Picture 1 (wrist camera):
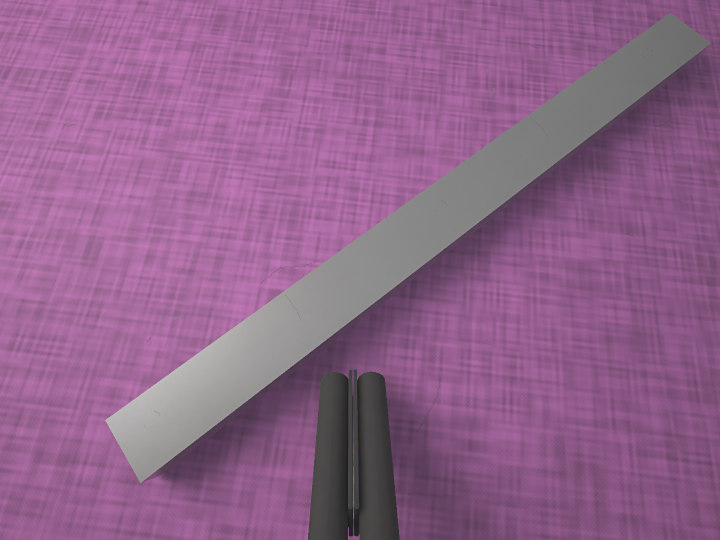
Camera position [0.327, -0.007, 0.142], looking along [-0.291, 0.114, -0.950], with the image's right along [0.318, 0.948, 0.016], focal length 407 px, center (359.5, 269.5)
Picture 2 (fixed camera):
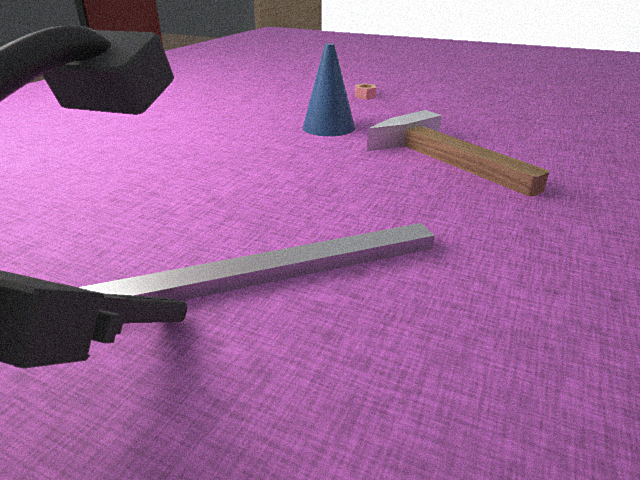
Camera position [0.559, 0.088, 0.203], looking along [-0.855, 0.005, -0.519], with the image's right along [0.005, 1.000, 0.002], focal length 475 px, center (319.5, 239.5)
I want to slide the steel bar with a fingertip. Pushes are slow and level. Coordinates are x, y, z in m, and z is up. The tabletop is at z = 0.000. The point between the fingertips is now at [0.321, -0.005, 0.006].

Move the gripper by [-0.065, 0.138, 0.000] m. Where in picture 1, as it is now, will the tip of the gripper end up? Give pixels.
[623, 115]

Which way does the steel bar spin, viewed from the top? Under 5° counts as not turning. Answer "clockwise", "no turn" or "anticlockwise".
no turn

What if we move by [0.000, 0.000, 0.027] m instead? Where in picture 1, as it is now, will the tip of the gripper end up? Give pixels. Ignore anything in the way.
[352, 378]

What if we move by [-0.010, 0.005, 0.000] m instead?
[358, 349]

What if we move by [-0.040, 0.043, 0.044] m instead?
[462, 170]
